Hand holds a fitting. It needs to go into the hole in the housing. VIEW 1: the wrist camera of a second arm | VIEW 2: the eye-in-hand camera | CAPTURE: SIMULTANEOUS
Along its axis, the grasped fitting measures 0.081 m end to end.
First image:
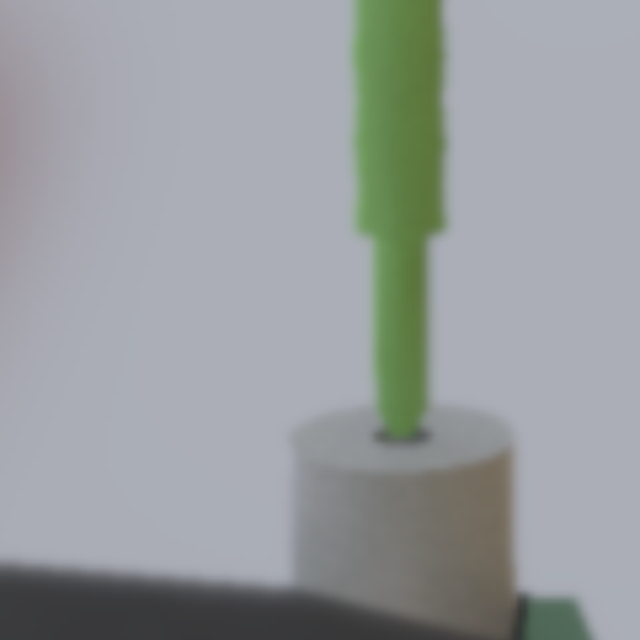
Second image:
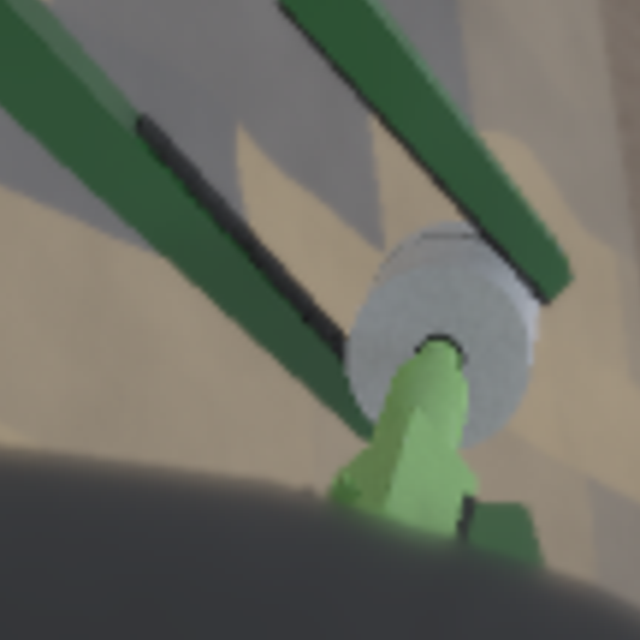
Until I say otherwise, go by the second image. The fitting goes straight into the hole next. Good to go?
Yes. It's lined up and straight, so slide it straight in.
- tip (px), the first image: (402, 433)
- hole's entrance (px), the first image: (402, 435)
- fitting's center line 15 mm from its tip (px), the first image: (400, 204)
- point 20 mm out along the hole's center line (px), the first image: (400, 129)
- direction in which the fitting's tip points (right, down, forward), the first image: [0.00, 0.99, 0.12]
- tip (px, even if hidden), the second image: (438, 359)
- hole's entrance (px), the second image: (439, 358)
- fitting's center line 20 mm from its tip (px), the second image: (423, 415)
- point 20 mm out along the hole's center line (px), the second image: (423, 414)
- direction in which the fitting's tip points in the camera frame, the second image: [0.02, -0.01, 1.00]
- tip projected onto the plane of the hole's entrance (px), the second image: (439, 358)
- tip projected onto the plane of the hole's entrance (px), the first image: (402, 435)
